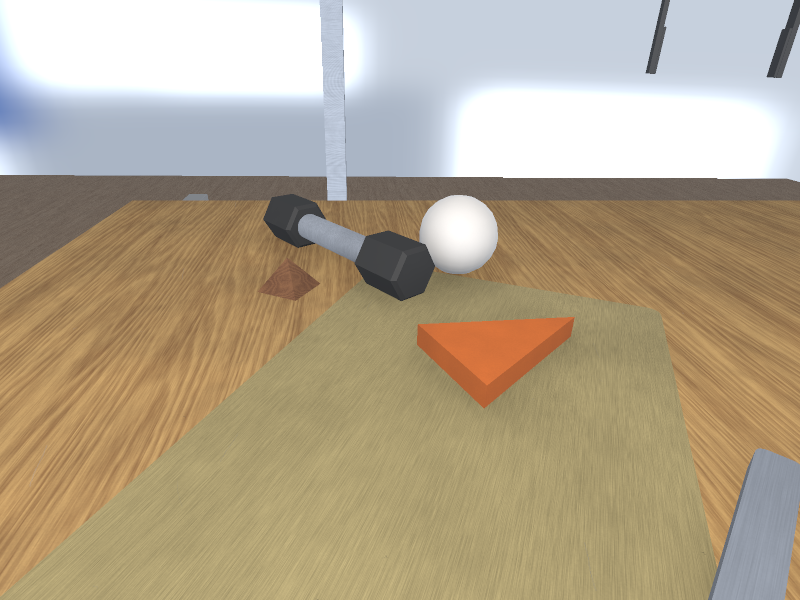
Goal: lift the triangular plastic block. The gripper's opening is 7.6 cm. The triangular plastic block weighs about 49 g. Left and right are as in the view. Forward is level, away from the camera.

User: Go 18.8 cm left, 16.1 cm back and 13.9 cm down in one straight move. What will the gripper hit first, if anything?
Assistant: Nothing
